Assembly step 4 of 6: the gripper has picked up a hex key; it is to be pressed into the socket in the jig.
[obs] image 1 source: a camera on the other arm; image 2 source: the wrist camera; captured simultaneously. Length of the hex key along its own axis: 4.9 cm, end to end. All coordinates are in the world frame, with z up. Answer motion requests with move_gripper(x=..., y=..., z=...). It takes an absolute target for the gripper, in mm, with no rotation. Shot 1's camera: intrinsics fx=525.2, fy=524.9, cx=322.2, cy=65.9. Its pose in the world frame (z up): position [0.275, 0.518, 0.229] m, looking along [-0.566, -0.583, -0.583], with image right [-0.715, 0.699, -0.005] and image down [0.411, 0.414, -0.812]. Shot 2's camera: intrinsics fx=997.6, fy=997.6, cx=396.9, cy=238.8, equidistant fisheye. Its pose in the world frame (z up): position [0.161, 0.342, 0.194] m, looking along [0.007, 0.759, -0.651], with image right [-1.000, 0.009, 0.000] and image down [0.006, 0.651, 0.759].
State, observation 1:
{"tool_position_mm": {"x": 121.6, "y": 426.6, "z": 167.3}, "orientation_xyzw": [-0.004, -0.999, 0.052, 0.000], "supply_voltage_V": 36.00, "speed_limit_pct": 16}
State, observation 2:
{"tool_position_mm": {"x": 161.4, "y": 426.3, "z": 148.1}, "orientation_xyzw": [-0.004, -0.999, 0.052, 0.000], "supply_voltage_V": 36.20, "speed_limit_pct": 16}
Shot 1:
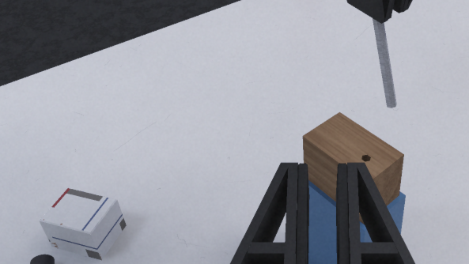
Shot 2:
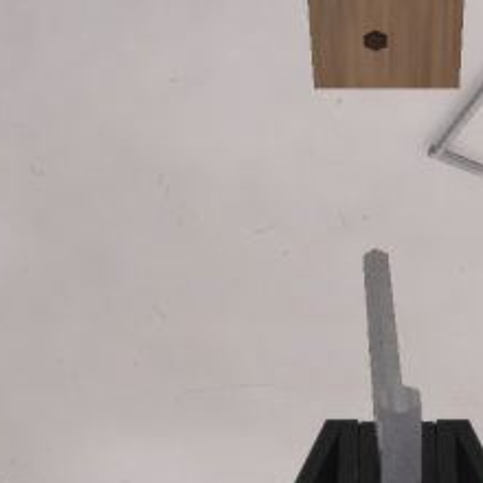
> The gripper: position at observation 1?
{"x": 121.6, "y": 426.6, "z": 167.3}
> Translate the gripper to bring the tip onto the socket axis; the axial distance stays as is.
move_gripper(x=161.6, y=416.7, z=148.1)
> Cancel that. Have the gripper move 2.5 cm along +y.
move_gripper(x=161.4, y=451.3, z=148.1)
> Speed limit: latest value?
16%
